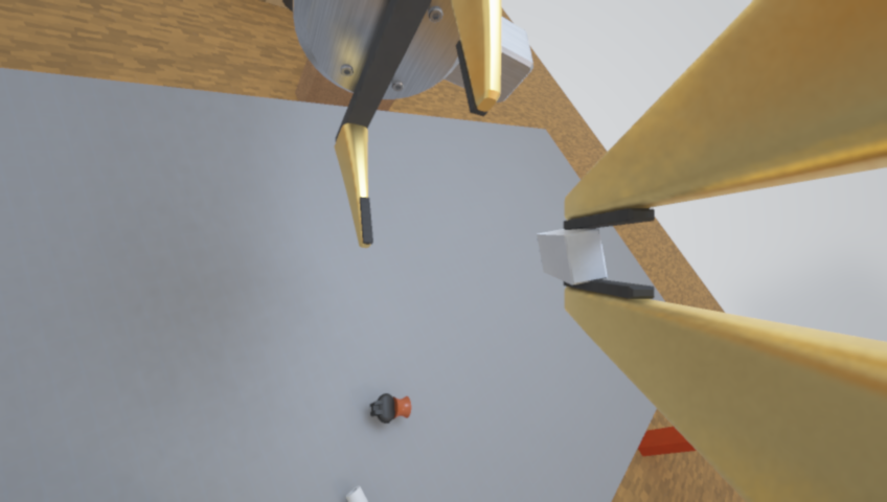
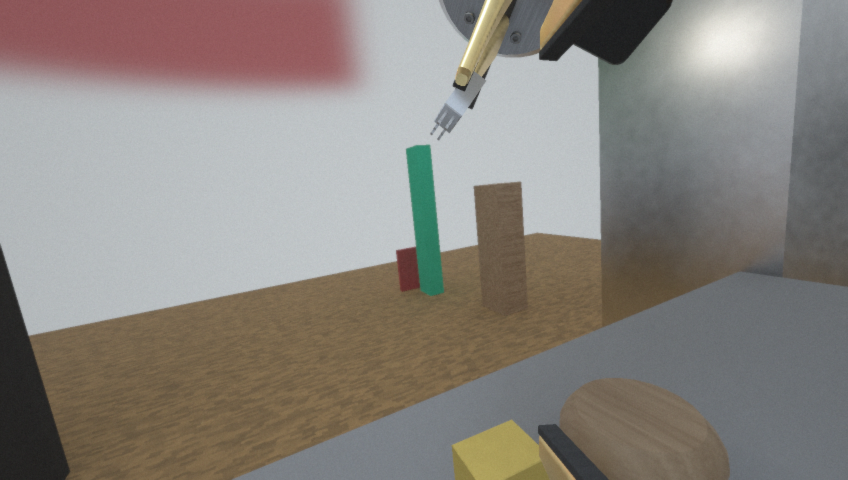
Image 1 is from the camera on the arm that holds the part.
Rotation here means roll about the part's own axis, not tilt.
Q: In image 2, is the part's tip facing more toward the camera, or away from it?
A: toward
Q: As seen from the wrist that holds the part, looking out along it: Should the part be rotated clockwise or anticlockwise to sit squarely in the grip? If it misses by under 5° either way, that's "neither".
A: clockwise
